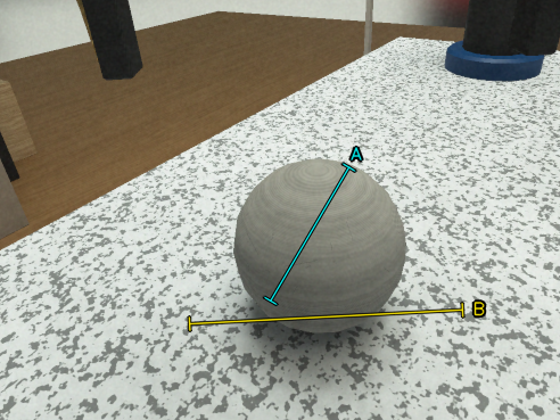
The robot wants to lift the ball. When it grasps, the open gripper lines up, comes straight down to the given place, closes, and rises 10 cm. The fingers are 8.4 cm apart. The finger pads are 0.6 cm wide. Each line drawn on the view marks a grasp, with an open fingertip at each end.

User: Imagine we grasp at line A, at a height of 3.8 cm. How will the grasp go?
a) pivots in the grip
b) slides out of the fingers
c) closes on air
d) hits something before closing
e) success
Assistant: e
